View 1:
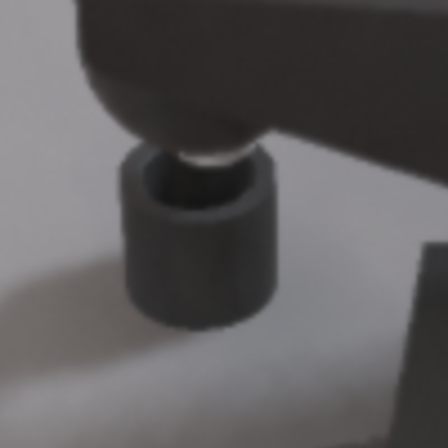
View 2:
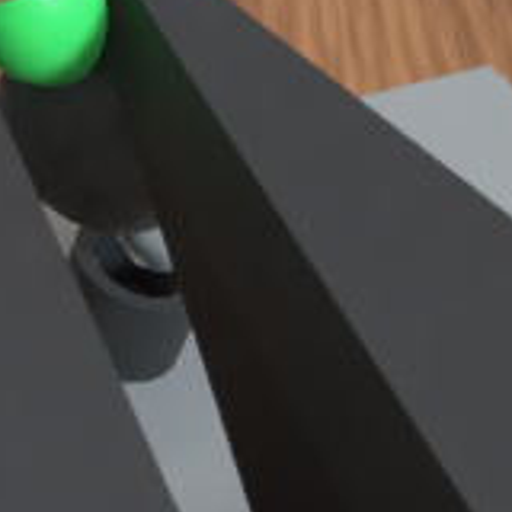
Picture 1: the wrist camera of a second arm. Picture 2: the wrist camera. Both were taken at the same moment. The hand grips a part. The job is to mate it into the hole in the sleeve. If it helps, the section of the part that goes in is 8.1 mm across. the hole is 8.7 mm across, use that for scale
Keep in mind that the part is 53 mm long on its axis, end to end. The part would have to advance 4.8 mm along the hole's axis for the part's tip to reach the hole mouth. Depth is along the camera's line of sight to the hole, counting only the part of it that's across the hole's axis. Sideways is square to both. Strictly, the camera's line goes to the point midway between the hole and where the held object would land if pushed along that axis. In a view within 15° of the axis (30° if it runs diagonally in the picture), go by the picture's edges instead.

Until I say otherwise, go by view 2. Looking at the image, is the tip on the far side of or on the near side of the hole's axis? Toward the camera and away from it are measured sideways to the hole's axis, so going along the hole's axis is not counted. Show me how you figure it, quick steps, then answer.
View 2: tip at [170, 234], hole at [143, 257]
View 1: tip at [212, 118], hole at [197, 173]
Let g be the gap along the axis, d the offset away from view 2's camera, and s the offset to the right in view 2
s ≈ 1.3 mm
In view 2 it looks 2.8 mm out along the axis: 0.69 g + 0.72 d = 2.8
In view 1 it looks 1.3 mm across the axis (right is positive): -0.78 d + 0.63 s = 1.3
Solving: g = 4.7 mm, d = -0.6 mm
Final answer: near side
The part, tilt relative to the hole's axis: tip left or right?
right
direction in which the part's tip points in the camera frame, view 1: [-0.07, 0.29, 0.95]
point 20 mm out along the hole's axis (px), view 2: [207, 105]
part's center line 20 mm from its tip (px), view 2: [90, 104]
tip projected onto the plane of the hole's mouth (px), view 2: [155, 268]
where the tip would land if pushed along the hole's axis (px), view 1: [214, 168]
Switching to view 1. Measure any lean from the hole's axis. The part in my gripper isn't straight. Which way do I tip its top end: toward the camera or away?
Away from the camera.
